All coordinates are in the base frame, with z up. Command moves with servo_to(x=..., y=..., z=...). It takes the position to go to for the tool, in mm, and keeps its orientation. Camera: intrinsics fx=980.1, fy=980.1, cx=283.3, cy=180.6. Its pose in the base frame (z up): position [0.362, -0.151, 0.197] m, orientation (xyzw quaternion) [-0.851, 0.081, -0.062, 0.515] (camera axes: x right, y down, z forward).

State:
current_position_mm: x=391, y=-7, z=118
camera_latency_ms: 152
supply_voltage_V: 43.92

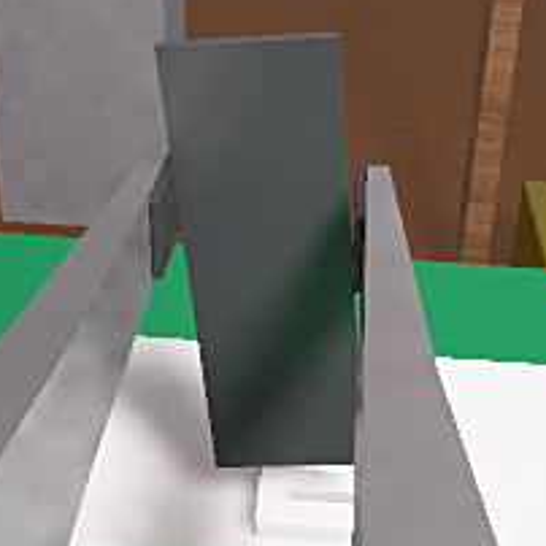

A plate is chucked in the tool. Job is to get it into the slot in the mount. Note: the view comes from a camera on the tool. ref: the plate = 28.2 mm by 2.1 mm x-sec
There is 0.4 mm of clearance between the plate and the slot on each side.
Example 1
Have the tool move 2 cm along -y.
servo_to(x=391, y=-27, z=118)
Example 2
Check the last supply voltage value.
43.92 V
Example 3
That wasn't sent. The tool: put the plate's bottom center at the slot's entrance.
servo_to(x=404, y=-11, z=111)
